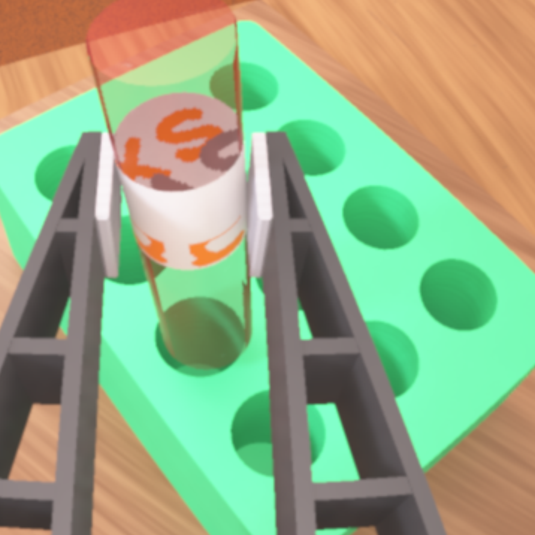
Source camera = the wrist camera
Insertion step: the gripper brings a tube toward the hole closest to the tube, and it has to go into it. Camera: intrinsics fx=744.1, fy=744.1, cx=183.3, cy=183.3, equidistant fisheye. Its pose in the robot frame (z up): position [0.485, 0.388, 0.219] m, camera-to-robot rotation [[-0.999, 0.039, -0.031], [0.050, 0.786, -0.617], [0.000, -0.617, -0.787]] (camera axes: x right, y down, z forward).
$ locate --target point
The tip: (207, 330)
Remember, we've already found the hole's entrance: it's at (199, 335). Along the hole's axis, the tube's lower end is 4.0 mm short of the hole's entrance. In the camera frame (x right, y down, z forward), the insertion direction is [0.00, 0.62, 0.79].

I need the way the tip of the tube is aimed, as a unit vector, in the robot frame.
[-0.10, 0.00, -1.00]
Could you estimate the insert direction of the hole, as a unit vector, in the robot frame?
[0.00, 0.00, -1.00]
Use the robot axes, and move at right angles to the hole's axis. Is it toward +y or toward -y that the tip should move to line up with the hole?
-y
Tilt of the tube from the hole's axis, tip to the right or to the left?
right
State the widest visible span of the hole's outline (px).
90
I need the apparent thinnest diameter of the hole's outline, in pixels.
80
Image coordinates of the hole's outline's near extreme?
(197, 377)
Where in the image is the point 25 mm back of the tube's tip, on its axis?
(198, 271)
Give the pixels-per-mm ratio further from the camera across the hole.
4.0
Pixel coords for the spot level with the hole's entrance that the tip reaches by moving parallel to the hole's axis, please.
(207, 338)
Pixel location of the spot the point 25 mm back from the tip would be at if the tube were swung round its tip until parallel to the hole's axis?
(211, 270)
